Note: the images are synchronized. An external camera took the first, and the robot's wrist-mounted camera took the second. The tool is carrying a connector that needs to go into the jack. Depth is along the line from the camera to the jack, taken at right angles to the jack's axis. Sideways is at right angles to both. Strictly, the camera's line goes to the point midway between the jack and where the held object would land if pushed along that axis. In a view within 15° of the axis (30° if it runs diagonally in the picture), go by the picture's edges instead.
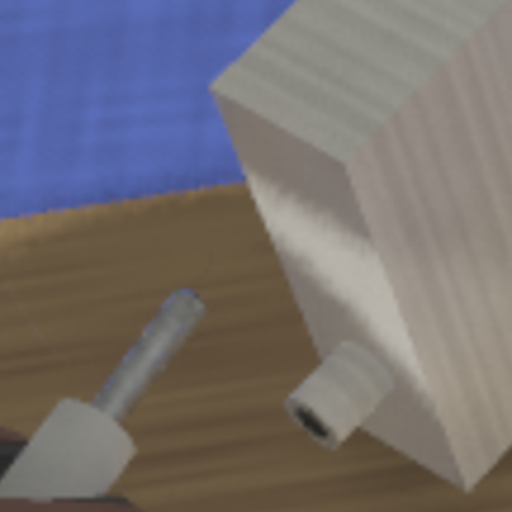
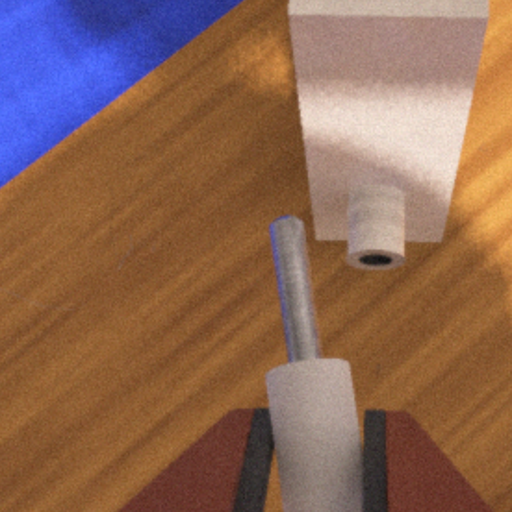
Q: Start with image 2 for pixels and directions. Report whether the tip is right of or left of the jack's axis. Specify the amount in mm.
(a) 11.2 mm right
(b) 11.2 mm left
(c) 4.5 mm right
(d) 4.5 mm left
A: b
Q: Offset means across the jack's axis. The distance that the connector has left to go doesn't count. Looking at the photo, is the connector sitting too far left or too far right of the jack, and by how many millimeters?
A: Too far left, 11.2 mm
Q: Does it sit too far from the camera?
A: No.
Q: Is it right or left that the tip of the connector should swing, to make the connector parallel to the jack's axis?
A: right
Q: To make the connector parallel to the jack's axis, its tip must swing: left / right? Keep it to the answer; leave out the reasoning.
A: right
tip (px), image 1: (192, 298)
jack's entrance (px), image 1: (312, 423)
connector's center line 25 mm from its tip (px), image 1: (57, 480)
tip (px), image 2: (285, 220)
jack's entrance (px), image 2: (375, 259)
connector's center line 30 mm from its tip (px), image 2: (322, 476)
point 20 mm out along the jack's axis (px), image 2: (373, 408)
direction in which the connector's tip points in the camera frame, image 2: [-0.16, -0.96, 0.25]
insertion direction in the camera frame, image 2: [0.01, -0.97, 0.26]
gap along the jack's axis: 1.4 mm
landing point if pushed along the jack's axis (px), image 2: (285, 209)
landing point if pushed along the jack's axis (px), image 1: (201, 289)
